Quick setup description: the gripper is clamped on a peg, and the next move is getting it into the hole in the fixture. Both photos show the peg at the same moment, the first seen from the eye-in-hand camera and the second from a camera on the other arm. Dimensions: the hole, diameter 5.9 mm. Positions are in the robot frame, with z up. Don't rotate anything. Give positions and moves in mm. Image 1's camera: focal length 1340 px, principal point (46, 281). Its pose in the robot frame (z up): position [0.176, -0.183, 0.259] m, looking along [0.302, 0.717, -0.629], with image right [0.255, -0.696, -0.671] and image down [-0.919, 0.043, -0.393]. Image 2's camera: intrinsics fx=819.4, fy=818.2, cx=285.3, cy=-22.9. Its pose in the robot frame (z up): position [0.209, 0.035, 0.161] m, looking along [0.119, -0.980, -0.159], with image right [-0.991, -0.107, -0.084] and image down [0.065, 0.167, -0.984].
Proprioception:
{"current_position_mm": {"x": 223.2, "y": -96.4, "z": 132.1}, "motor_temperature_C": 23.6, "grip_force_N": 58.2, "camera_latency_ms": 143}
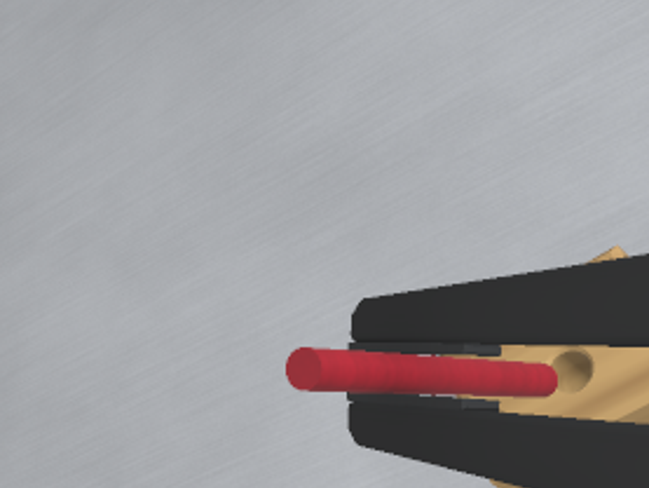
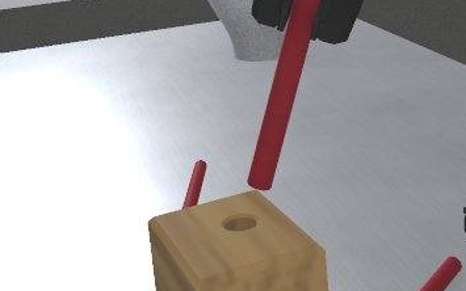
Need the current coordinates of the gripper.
{"x": 223.2, "y": -96.4, "z": 132.1}

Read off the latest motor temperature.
23.6 C

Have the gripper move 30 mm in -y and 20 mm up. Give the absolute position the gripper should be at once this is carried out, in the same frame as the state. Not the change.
{"x": 223.2, "y": -126.4, "z": 152.1}
